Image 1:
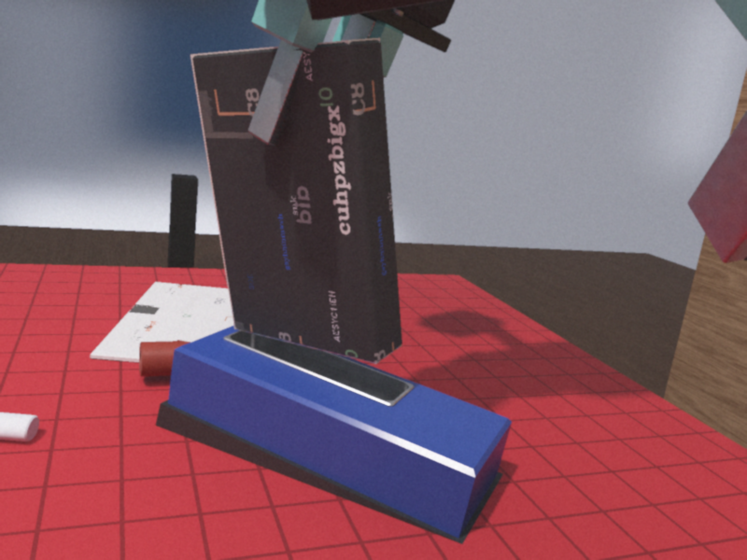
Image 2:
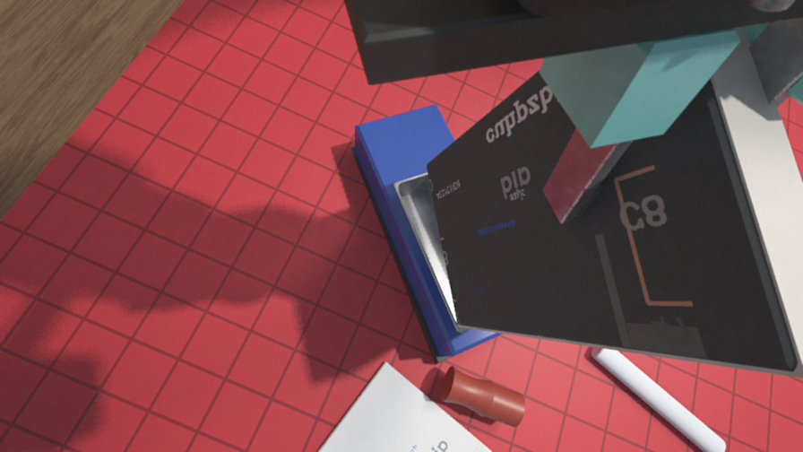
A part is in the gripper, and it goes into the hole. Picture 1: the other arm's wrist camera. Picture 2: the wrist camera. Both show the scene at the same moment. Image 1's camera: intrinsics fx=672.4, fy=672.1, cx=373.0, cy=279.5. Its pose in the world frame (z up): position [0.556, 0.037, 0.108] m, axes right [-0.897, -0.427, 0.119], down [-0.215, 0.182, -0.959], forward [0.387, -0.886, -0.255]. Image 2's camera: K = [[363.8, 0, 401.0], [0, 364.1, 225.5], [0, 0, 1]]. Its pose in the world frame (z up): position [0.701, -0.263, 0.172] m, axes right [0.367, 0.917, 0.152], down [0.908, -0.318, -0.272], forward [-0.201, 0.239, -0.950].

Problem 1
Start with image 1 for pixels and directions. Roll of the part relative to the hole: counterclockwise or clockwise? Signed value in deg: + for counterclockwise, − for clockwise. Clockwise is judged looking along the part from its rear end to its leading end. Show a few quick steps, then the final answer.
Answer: Across its leading end, its midline runs from (249, 322) to (390, 354)
Matched to the hole, that would run from (240, 327) to (398, 348)
So it's rolled about 9° clockwise
Answer: -9
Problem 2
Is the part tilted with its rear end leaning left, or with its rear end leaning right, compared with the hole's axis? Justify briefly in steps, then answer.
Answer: Leading end at (314, 337)
50 mm back along its center line: (301, 221)
If it were straight, that would be at (335, 222)
The difference has a component of 33.9 px left
At about 2.53 px/mm, that's 33.9 / 2.53 = 13.4 mm
Its rear end leans asin(13.4 / 50) = 16° that way, so its leading end points right
Answer: Left
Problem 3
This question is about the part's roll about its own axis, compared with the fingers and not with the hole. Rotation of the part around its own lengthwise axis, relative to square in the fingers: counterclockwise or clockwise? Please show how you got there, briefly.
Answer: Across its leading end, its midline runs from (249, 322) to (390, 354)
Square in the fingers, that would run from (247, 323) to (392, 353)
So it's rolled about 2° clockwise
Answer: Clockwise
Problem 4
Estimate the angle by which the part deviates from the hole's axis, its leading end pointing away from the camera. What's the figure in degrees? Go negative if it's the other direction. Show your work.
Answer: If it were straight, the part would be seen about 68° from end-on
It's seen about 66° from end-on
Its rear end leans 68 - 66 = 2° toward the camera, so its leading end points away from the camera
Answer: 2
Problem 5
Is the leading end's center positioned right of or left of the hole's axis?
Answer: Left
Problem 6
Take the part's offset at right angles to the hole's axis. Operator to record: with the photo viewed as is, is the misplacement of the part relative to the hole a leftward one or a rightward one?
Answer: Leftward
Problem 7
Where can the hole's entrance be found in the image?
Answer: (317, 360)
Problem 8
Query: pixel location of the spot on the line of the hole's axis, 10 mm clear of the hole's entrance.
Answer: (321, 339)
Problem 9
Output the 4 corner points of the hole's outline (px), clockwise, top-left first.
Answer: (226, 337), (255, 325), (411, 385), (390, 403)
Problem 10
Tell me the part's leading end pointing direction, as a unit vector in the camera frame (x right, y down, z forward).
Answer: [0.08, 0.94, 0.33]
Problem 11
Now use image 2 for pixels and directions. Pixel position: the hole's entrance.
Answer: (445, 245)
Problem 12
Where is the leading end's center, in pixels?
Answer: (458, 239)
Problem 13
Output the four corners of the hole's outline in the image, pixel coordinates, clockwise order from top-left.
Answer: (395, 184), (433, 172), (500, 312), (459, 330)
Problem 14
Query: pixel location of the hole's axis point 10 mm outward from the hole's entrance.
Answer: (450, 239)
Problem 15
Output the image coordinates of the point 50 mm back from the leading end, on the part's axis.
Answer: (527, 218)
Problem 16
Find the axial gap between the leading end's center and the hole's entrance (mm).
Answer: 11.2 mm
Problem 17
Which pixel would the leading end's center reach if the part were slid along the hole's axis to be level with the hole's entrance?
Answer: (452, 246)
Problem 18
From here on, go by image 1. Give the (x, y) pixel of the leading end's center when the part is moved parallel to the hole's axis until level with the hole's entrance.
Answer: (310, 361)
